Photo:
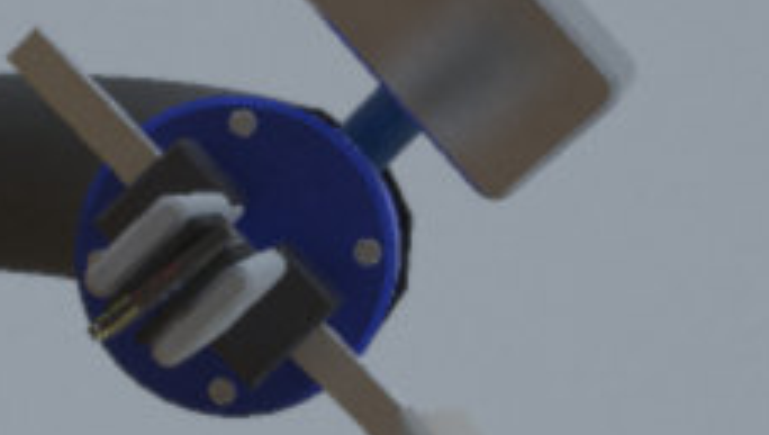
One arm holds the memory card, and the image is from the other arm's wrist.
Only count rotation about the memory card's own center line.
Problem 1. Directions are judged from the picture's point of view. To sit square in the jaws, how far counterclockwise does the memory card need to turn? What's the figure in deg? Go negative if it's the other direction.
6
